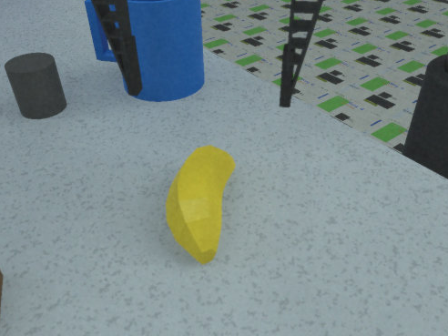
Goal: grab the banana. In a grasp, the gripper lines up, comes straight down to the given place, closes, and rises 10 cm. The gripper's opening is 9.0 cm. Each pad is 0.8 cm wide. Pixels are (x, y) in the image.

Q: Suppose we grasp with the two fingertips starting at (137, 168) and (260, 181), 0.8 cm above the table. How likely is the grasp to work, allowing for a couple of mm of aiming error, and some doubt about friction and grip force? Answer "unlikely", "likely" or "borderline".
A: likely
